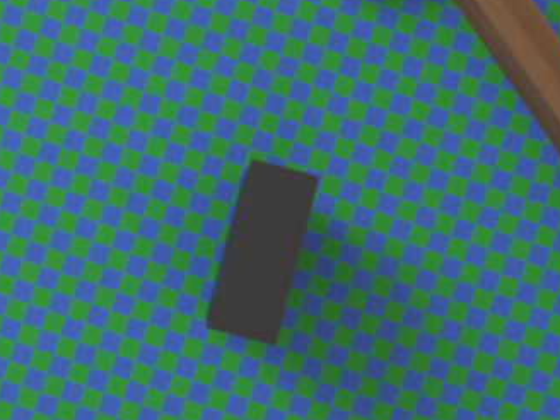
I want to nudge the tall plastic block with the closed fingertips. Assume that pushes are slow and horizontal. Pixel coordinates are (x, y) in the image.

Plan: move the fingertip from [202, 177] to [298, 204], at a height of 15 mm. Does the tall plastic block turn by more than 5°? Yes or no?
Yes
